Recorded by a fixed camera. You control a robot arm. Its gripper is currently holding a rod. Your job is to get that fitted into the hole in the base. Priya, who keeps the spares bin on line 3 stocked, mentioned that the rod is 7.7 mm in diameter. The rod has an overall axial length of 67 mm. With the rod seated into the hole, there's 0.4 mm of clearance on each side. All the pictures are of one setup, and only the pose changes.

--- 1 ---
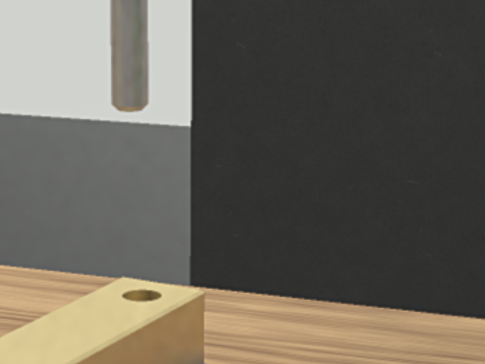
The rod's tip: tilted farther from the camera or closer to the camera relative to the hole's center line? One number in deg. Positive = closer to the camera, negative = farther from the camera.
0.5
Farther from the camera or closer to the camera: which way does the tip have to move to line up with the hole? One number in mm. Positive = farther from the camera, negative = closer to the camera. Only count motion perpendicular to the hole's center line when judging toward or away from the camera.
-1.0
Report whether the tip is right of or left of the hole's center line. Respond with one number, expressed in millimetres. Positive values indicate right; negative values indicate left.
-2.3
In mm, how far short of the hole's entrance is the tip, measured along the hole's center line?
39.9 mm

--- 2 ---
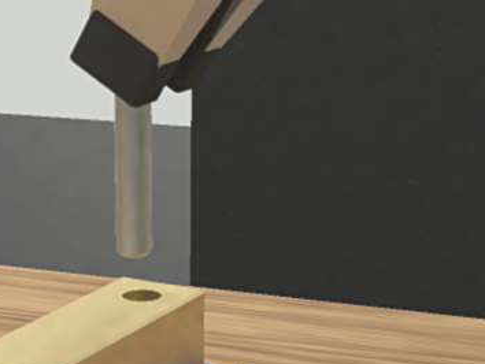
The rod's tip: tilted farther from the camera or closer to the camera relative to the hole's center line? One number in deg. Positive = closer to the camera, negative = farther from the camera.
-0.1
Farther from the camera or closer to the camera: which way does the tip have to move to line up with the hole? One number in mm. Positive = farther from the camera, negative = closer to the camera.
-0.9
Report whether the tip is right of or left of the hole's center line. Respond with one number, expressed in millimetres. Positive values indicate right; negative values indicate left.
-1.6
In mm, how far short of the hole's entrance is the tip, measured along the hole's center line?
8.8 mm
